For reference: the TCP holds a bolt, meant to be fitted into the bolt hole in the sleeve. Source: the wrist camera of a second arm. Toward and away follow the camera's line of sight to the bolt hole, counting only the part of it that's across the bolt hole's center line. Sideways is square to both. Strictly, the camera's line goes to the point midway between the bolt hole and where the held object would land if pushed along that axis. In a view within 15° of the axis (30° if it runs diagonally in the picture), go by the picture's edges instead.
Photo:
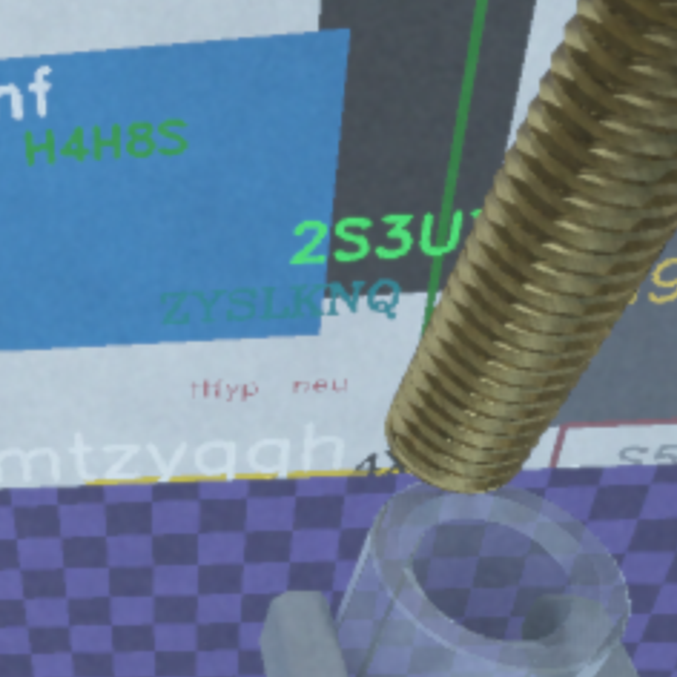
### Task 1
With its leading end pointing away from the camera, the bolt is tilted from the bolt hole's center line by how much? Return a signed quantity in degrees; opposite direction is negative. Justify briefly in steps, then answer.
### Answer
Leading end at (450, 441)
50 mm back along its center line: (655, 70)
If it were straight, that would be at (630, 32)
The difference has a component of 27.3 px nearer to the camera
At about 5.24 px/mm, that's 27.3 / 5.24 = 5.2 mm
Its rear end leans asin(5.2 / 50) = 6° that way, so its leading end points further from the camera
=> 6

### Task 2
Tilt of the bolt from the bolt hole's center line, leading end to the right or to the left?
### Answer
Left

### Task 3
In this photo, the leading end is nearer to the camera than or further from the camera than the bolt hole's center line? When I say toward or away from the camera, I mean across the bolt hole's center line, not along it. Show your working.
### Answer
Leading end at (450, 441), bolt hole at (497, 565)
Gap along the axis ≈ 1.0 mm
Pushed straight in, it lands at (448, 448)
Its miss has a component of 88.1 px further from the camera
Scale that way ≈ 6.21 px/mm
Offset = 88.1 / 6.21 = 14.2 mm
=> Further
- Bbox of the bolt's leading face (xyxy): [387, 394, 515, 492]
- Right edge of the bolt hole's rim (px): (578, 601)
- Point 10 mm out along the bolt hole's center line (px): (531, 503)
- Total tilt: 7 degrees
